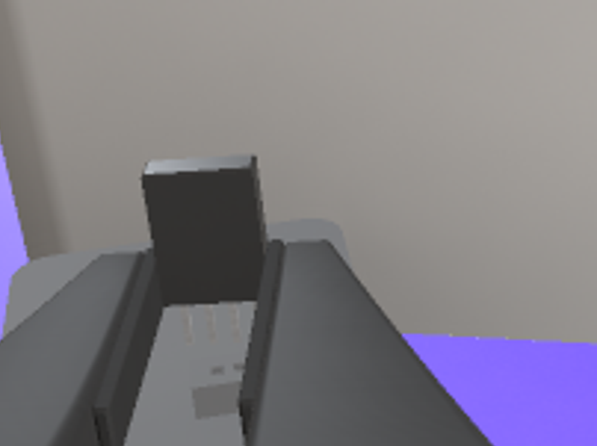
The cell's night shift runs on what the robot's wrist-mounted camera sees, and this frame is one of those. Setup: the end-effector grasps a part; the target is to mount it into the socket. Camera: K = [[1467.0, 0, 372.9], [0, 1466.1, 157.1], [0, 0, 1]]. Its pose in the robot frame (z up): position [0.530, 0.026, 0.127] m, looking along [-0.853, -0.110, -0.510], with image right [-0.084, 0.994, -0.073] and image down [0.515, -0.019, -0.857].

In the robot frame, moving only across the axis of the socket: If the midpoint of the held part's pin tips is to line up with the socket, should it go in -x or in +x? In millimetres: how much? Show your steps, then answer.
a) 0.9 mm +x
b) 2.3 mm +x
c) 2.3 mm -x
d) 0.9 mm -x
Move right ≈ 2.3 mm, along [-0.25, 0.97, 0.00]
Move away from the camera ≈ 1.8 mm, along [-0.96, -0.25, -0.09]
x: 2.3 × -0.25 + 1.8 × -0.96 = -2.3 mm
Answer: c
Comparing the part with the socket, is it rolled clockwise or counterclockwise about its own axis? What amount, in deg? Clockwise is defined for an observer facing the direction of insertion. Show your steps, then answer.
Across its tip, its midline runs from [186, 343] to [265, 338]
Matched to the socket, that would run from [186, 347] to [265, 335]
So it's rolled about 10° clockwise
Answer: Clockwise, 10°
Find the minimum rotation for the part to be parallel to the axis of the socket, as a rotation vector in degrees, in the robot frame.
[0, 0, 0]
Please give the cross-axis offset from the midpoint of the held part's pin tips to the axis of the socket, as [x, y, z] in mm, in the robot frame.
[-2.3, 1.8, -0.2]
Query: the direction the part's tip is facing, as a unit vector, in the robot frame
[0.09, 0.02, -1.00]
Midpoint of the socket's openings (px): [251, 364]
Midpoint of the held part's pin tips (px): [225, 341]
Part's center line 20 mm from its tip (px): [199, 172]
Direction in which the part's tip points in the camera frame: [0.09, 0.90, 0.43]
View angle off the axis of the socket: 57°
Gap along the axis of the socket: 4.5 mm
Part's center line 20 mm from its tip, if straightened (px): [199, 172]
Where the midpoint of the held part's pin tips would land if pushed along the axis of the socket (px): [231, 377]
